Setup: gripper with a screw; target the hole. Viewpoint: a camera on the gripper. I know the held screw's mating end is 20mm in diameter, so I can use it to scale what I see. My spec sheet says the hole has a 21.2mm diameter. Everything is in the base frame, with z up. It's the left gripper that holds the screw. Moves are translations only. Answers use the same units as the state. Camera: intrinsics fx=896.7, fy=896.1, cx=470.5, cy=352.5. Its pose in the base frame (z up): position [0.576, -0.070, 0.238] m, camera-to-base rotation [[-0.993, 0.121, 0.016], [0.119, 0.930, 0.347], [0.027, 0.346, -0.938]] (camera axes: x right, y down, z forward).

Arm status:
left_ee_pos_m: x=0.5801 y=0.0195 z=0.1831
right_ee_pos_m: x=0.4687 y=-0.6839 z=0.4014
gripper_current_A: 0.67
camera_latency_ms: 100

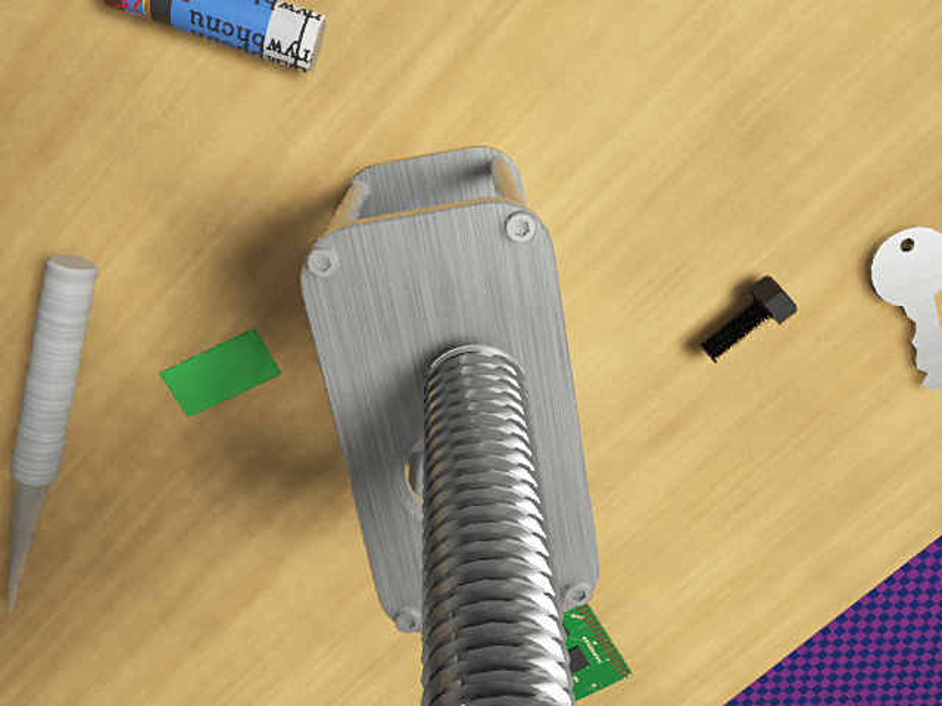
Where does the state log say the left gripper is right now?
x=0.5801 y=0.0195 z=0.1831

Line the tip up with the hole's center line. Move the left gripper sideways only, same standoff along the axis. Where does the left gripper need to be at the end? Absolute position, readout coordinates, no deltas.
x=0.5860 y=0.0400 z=0.1831

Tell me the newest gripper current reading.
0.67 A
